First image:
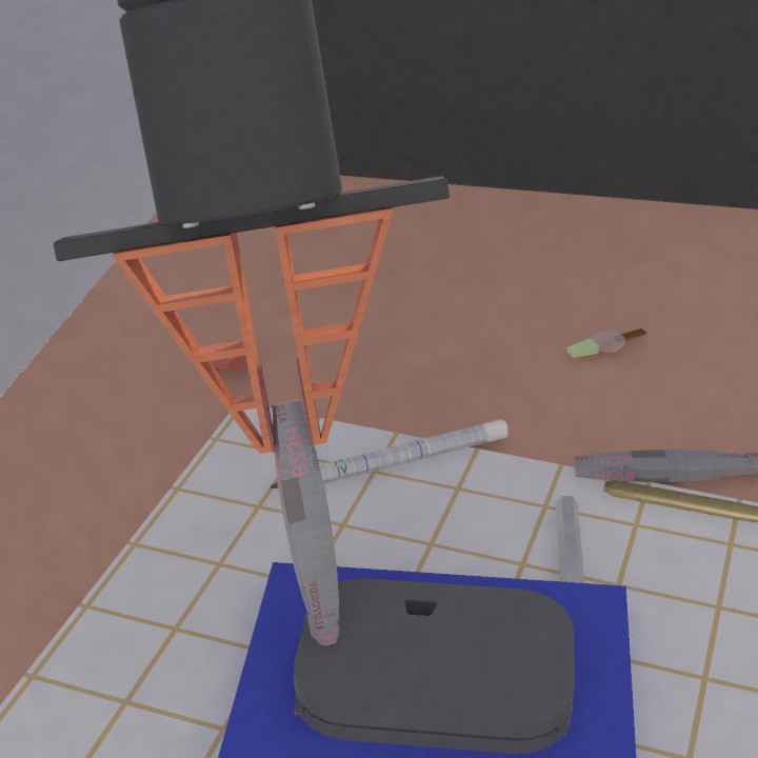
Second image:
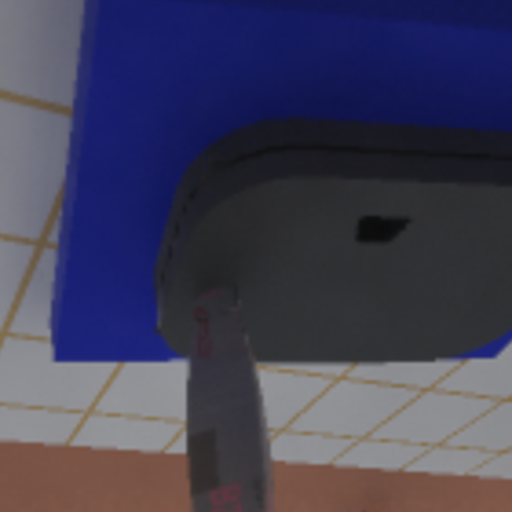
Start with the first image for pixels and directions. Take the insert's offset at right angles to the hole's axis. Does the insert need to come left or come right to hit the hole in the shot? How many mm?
Right, 30.4 mm

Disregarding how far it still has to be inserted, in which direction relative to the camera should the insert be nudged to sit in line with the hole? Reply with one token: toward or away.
away

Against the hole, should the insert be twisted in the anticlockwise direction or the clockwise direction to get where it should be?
clockwise

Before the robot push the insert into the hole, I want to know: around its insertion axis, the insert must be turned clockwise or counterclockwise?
Clockwise

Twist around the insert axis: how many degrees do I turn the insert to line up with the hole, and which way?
31.2°, clockwise

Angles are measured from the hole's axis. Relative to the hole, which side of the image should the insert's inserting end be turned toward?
Left

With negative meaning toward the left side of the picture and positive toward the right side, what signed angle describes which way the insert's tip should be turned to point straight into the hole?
-7.6°

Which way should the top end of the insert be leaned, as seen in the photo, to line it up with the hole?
Right

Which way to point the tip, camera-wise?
Away from the camera.

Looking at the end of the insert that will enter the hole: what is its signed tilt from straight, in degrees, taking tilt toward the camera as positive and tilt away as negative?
21.1°
